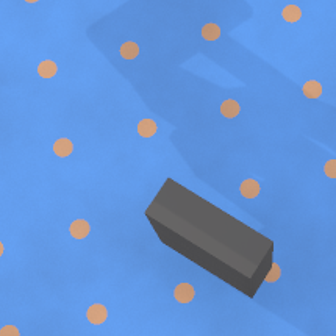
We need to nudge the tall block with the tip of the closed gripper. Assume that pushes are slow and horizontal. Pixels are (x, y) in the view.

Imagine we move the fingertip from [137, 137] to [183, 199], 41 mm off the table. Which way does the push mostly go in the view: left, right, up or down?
down

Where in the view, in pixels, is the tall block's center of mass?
[212, 241]

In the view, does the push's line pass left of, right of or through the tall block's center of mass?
Through it

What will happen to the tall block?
It slides along with almost no turn.
